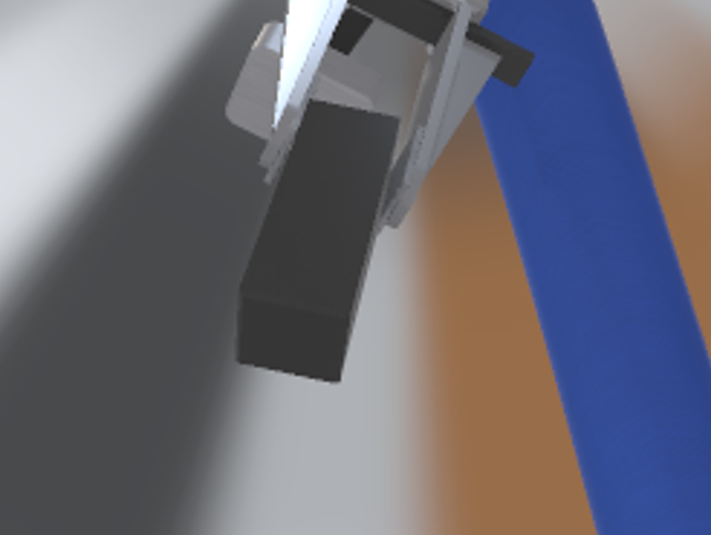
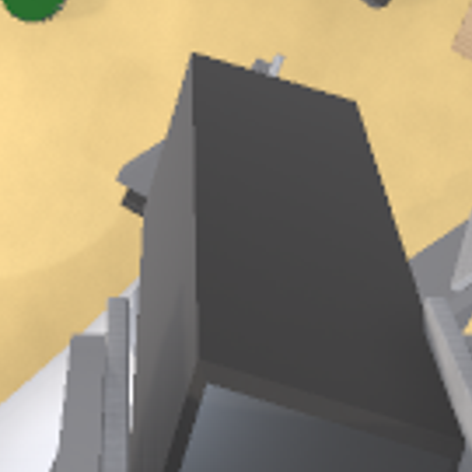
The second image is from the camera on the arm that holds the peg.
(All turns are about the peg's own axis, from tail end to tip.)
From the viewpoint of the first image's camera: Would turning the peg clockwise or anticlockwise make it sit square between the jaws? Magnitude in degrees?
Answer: 16° clockwise
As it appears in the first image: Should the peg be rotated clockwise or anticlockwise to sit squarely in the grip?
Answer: clockwise
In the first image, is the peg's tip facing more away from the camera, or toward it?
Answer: toward
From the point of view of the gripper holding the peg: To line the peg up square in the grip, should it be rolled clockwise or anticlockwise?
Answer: anticlockwise
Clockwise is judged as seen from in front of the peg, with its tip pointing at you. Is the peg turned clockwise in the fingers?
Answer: no
